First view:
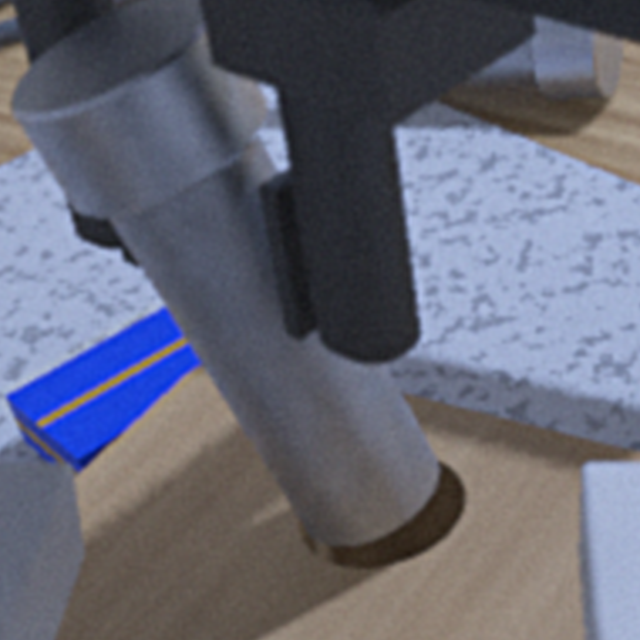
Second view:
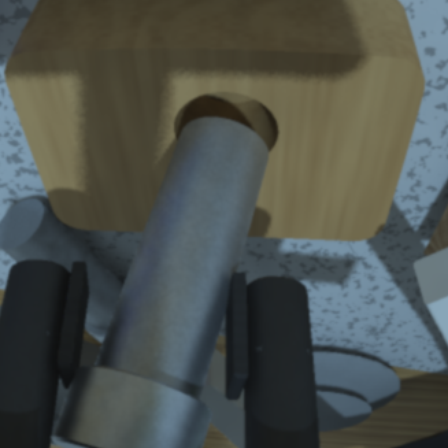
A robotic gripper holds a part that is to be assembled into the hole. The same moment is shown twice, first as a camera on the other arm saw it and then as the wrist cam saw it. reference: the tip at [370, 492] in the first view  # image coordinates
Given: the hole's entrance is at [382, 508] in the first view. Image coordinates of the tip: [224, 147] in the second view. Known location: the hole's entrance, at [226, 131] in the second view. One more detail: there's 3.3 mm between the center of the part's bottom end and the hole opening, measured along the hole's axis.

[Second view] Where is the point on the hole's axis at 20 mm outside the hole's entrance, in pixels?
[218, 215]

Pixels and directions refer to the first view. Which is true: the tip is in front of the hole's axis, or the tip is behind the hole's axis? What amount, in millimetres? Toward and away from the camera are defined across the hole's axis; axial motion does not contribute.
1 mm in front

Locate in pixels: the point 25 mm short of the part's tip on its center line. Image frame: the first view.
[273, 326]

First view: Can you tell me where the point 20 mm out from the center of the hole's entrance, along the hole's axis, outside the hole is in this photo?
[345, 373]

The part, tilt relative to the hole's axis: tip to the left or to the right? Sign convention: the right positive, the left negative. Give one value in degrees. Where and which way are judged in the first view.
12.3

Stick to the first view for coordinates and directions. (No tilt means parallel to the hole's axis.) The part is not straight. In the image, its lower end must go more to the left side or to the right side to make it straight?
left

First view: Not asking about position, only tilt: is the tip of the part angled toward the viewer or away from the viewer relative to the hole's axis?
Toward

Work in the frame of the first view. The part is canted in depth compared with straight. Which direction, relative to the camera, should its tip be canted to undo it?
Away from the camera

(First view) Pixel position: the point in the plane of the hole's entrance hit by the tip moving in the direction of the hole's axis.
[376, 513]

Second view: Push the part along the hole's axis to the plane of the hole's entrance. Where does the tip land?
[225, 134]

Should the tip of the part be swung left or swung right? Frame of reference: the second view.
It should be swung left.

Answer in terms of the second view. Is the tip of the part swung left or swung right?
It's swung right.
